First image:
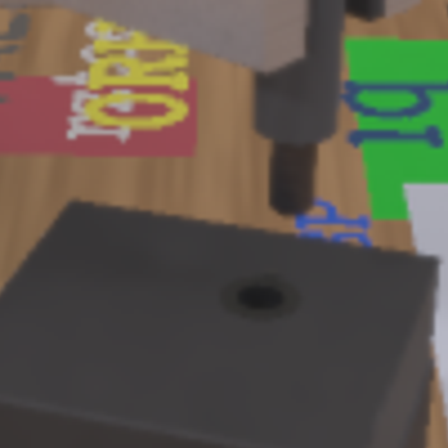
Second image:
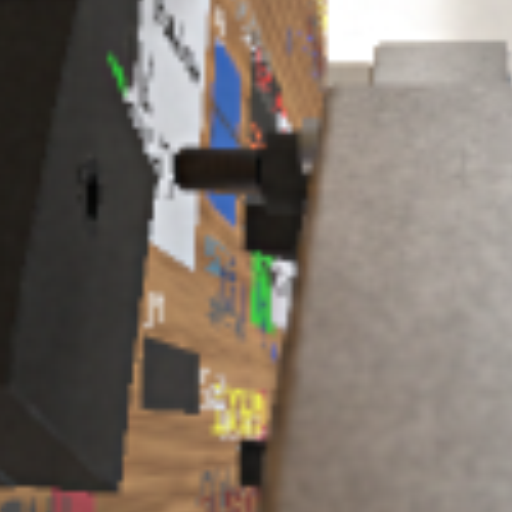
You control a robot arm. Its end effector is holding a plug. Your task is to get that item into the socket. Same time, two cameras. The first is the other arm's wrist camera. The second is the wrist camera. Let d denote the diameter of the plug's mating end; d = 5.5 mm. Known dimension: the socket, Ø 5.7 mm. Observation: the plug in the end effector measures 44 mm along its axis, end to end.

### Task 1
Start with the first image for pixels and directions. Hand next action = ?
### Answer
Shift the plug 3.2 mm to the left and 2.2 mm nearer to the camera. Then guide it straight in.
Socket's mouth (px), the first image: (260, 297)
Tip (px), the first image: (291, 209)
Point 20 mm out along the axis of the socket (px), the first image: (265, 146)
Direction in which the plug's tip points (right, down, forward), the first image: [0.00, 0.88, 0.48]
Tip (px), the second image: (176, 169)
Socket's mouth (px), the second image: (92, 196)
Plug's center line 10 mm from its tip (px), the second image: (258, 170)
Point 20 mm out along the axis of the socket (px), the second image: (252, 201)
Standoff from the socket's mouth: 10.9 mm
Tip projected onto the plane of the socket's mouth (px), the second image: (89, 167)
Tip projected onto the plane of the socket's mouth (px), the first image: (287, 289)
